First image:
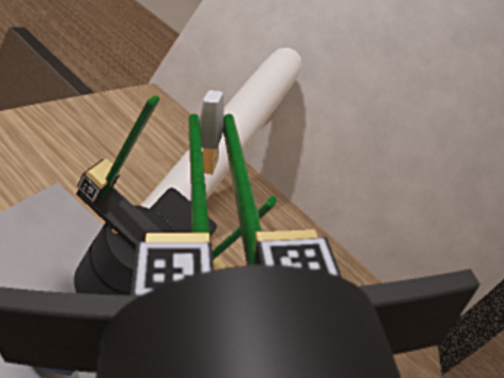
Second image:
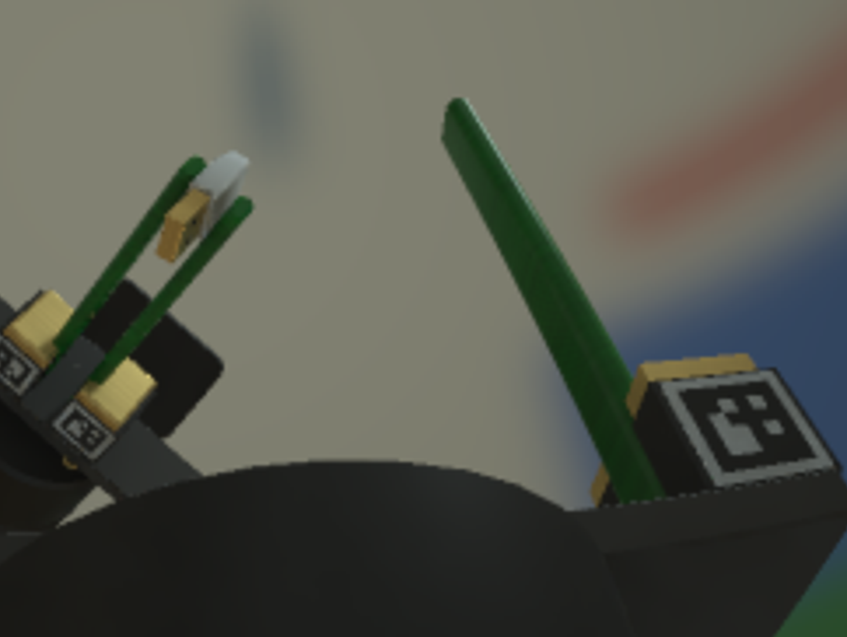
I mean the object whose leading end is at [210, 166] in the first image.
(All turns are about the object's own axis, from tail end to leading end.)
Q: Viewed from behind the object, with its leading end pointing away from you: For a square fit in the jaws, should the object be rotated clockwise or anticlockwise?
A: Anticlockwise
